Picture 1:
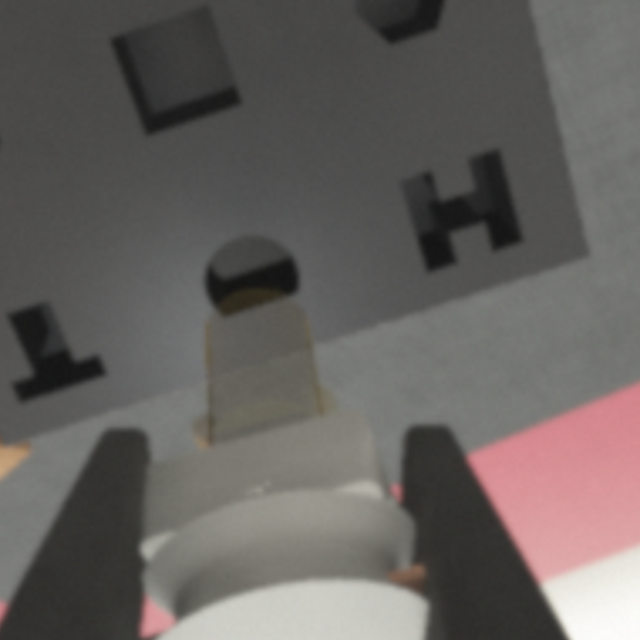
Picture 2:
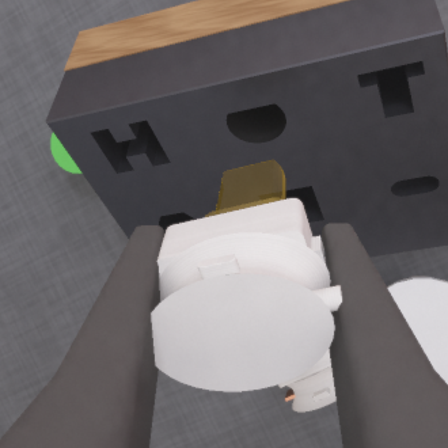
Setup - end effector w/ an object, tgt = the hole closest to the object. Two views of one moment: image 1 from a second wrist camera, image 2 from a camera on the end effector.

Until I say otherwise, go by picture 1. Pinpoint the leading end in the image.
[256, 328]
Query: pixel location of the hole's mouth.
[252, 281]
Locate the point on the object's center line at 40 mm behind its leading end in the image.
[281, 563]
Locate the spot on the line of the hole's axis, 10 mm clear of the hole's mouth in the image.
[254, 303]
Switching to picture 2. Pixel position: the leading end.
[254, 179]
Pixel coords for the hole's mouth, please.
[256, 121]
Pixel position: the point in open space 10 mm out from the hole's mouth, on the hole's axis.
[255, 149]
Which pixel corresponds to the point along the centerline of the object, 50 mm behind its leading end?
[237, 329]
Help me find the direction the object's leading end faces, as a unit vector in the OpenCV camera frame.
[0.07, -0.40, 0.91]
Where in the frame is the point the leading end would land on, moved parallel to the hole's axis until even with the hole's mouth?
[256, 122]
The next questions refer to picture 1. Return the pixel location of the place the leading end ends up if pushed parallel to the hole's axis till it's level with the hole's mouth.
[251, 279]
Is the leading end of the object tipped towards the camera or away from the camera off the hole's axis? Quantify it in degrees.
Towards, 18°
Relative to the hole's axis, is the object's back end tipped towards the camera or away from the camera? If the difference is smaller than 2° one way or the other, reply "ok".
Away
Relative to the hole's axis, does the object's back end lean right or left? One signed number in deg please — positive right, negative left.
0
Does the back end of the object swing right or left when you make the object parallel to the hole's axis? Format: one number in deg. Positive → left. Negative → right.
0
